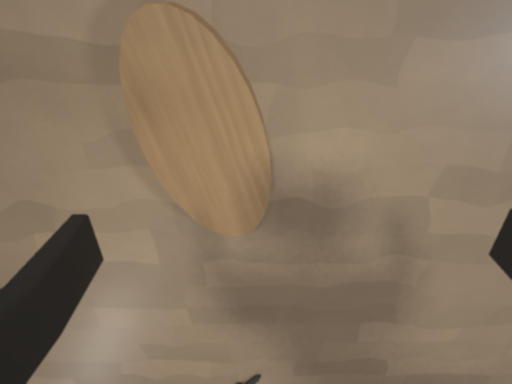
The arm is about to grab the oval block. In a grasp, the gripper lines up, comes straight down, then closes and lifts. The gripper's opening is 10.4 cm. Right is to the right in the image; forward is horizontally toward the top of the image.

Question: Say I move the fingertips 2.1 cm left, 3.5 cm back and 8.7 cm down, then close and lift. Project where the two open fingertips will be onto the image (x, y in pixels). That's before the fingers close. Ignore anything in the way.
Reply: (139, 185) and (332, 182)

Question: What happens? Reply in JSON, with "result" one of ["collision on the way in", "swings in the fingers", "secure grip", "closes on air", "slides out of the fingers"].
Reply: {"result": "secure grip"}

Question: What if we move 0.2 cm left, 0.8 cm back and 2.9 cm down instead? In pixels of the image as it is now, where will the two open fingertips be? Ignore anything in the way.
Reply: (131, 202) and (430, 197)

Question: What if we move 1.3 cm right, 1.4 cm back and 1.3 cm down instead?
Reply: (165, 246) and (496, 241)
